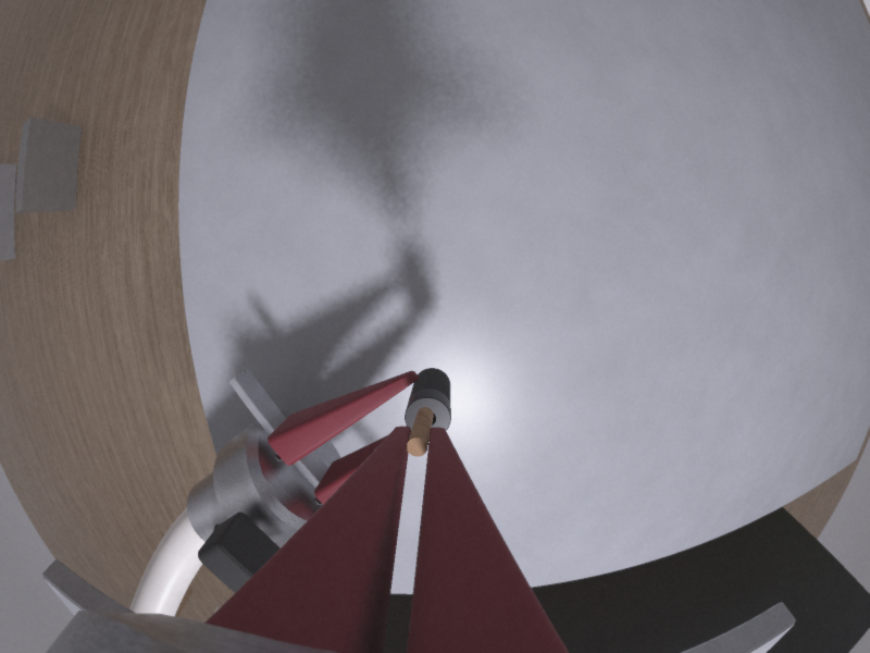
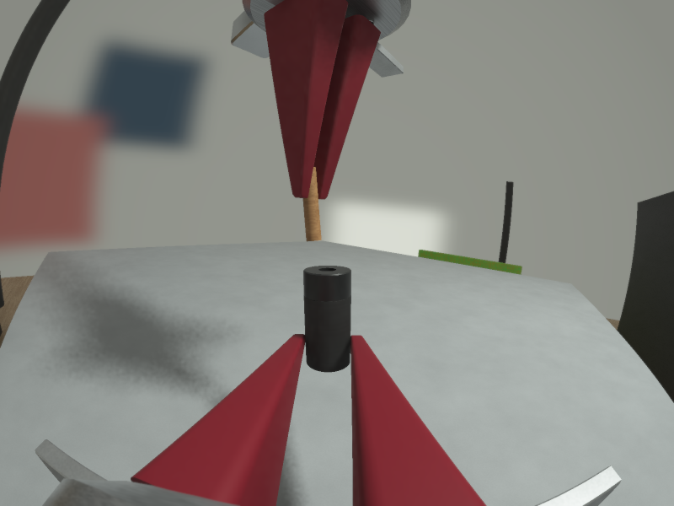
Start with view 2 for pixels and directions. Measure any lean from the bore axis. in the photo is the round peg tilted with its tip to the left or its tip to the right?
right

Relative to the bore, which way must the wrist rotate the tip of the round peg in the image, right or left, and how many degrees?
Left, 5 degrees

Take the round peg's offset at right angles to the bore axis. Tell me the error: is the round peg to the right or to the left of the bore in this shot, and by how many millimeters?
To the left, 5.3 millimeters

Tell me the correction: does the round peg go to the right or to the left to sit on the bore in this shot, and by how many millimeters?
To the right, 5.3 millimeters

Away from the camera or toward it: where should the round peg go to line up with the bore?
Toward it

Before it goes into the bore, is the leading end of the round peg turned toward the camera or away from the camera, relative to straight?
toward

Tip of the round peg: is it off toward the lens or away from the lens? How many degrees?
Toward the lens, 3°
